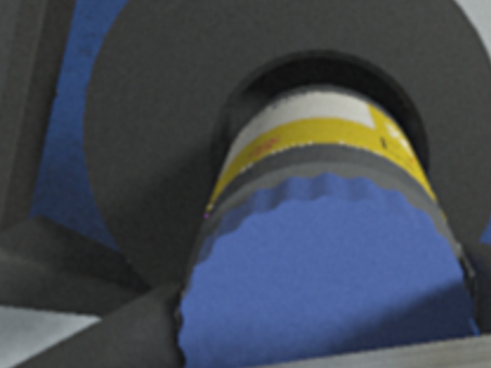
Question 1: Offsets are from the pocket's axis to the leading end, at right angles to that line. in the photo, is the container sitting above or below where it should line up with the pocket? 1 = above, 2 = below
2
